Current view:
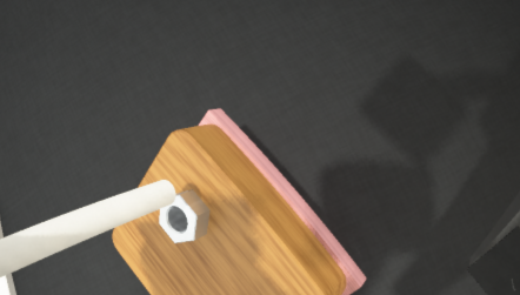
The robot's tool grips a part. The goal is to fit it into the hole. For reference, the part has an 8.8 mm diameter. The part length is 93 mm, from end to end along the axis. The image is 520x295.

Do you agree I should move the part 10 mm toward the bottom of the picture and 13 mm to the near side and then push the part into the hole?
No. That move goes the wrong way. Move the part 10 mm toward the bottom of the picture and 13 mm to the far side. Then push it straight in.
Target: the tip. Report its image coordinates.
(165, 192)
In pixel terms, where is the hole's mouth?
(176, 220)
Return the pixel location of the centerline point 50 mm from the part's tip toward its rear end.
(34, 243)
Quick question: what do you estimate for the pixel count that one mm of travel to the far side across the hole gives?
1.8
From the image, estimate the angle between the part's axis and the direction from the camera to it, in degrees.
46°
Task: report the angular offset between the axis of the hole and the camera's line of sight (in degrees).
46°
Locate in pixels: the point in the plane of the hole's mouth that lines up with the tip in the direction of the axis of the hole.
(188, 184)
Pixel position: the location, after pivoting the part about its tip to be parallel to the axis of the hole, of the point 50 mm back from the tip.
(34, 244)
